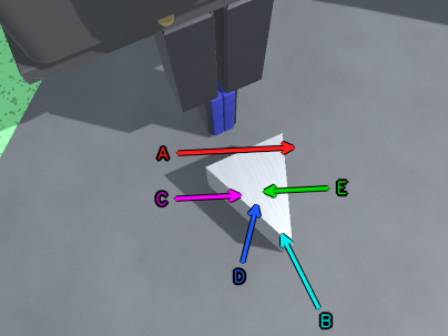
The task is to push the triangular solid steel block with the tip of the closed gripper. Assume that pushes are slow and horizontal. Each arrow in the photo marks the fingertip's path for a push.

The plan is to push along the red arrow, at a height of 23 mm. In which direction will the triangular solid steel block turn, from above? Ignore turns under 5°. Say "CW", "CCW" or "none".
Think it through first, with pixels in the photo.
The push goes from [178, 153] to [292, 147].
In the photo, it goes mostly right.
The center of mass is at [257, 189]. Projected to the push's height, it's at [258, 184].
The push's line passes above the center of mass.
Pushing right, above the center of mass, turns it clockwise.
Answer: CW
